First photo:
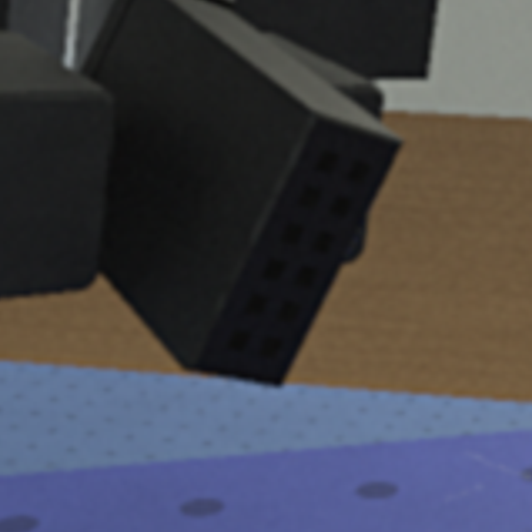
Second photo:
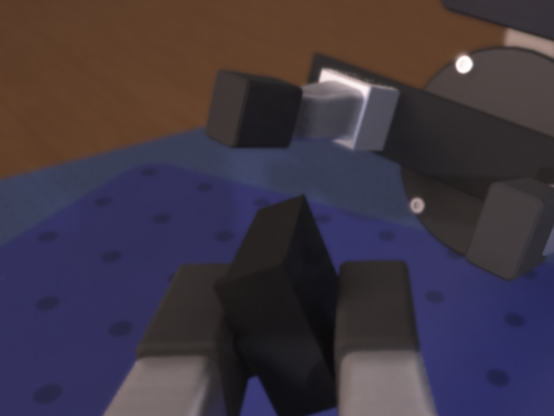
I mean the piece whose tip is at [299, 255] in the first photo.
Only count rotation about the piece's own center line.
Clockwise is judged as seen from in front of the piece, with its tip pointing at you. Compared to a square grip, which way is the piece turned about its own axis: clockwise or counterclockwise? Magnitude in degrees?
Clockwise, 18 degrees
